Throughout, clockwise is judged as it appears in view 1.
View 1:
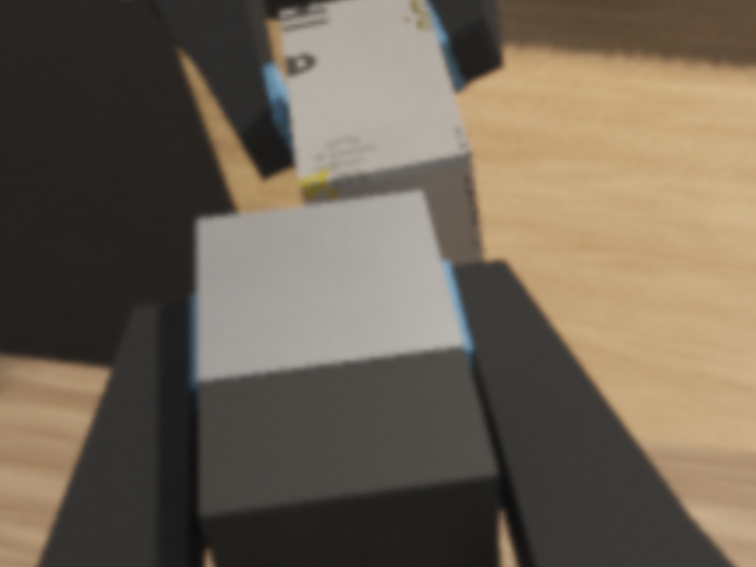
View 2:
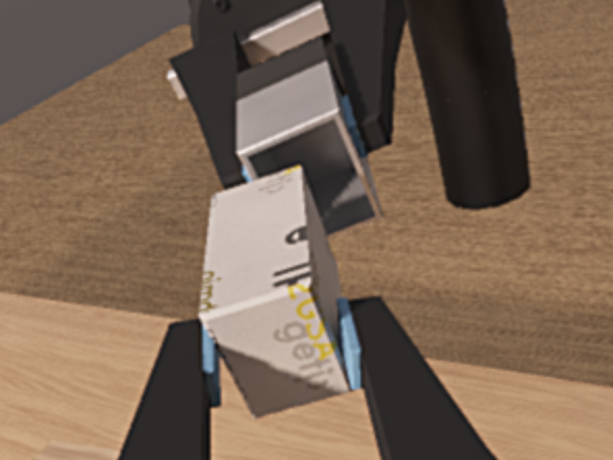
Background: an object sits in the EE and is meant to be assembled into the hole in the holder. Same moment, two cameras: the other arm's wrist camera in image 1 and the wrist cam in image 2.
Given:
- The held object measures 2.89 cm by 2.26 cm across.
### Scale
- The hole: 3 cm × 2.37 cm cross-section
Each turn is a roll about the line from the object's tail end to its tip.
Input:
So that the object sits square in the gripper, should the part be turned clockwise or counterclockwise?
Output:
counterclockwise
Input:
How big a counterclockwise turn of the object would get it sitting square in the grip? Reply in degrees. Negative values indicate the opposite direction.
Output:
14.1
